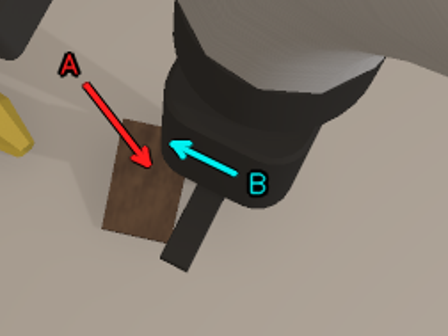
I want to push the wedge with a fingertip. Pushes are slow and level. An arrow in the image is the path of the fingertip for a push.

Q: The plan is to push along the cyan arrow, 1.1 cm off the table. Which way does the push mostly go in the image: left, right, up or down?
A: left

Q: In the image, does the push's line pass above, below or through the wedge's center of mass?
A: Above it

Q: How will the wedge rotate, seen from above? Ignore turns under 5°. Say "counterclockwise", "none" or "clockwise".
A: counterclockwise
